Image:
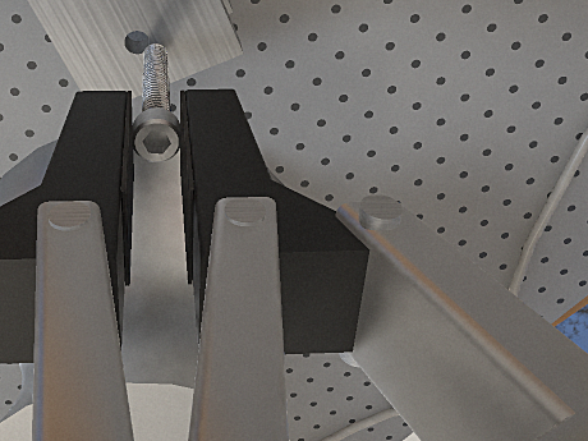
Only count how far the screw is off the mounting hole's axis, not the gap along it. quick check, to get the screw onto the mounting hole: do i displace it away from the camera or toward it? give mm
toward the camera, 1 mm
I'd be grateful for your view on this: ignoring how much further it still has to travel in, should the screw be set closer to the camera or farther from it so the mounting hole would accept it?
closer
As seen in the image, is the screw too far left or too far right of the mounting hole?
Too far right
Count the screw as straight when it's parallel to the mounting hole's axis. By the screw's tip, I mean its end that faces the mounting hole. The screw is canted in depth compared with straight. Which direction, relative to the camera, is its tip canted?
Away from the camera
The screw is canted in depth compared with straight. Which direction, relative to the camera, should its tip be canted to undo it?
Toward the camera
